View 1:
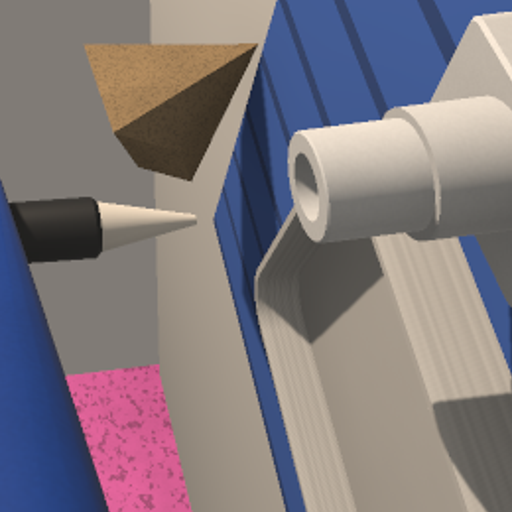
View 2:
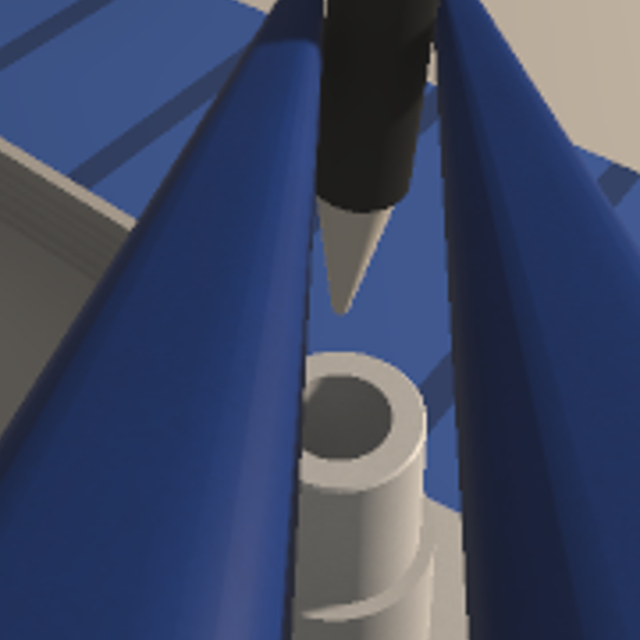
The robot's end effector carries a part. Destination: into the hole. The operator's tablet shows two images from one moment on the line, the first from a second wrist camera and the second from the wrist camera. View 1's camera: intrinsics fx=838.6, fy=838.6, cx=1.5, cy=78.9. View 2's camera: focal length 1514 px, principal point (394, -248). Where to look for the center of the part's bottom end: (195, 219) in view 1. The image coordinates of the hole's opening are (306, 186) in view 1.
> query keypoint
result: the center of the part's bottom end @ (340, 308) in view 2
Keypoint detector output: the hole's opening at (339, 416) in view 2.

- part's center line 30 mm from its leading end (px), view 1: (36, 231)
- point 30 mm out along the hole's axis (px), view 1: (152, 206)
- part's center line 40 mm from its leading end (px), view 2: (380, 18)
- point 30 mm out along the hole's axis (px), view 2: (345, 224)
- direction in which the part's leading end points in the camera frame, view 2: [-0.12, 0.90, 0.42]
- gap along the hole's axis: 22.9 mm
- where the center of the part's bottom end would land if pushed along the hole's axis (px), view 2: (335, 455)
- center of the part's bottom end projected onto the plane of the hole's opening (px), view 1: (317, 204)

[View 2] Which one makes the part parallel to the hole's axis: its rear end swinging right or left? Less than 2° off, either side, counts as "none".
left

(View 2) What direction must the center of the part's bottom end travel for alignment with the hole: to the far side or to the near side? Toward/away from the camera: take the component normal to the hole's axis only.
far side

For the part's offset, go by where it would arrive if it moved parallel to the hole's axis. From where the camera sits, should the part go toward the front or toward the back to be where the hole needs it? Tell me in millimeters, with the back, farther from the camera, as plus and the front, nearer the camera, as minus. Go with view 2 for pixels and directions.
+5.9 mm

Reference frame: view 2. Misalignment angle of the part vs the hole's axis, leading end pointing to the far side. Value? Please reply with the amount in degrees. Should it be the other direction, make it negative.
2

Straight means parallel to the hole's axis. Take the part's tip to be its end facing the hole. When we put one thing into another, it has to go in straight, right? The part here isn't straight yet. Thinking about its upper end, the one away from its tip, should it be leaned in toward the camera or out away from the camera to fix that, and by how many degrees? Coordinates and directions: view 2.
Out away from the camera, 2 degrees.
